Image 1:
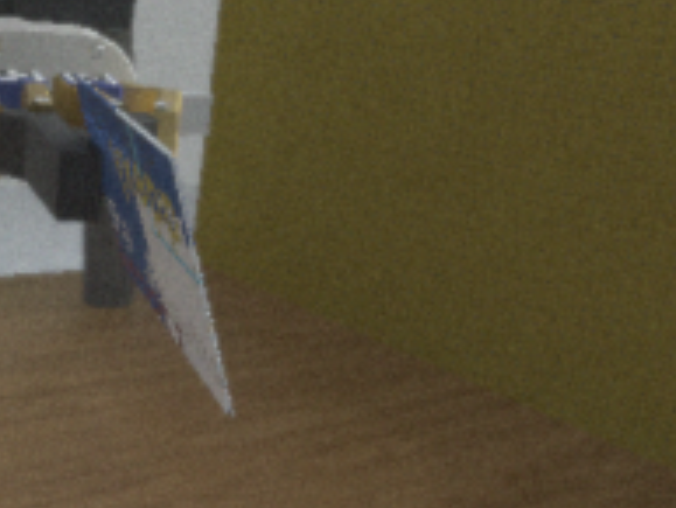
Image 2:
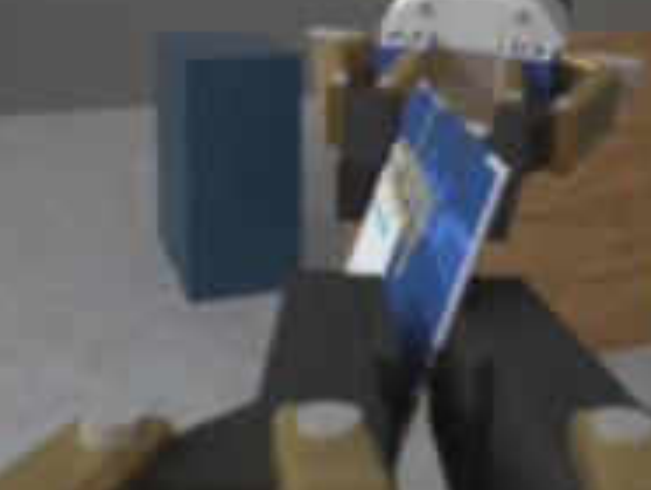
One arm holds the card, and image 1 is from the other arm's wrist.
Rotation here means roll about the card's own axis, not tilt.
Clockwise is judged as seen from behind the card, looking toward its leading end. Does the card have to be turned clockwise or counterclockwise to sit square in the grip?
counterclockwise

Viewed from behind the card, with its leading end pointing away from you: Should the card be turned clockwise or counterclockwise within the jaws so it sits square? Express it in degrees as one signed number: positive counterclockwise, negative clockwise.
18

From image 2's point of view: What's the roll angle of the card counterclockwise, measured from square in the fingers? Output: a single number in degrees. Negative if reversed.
-18

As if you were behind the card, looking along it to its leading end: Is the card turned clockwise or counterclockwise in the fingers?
clockwise
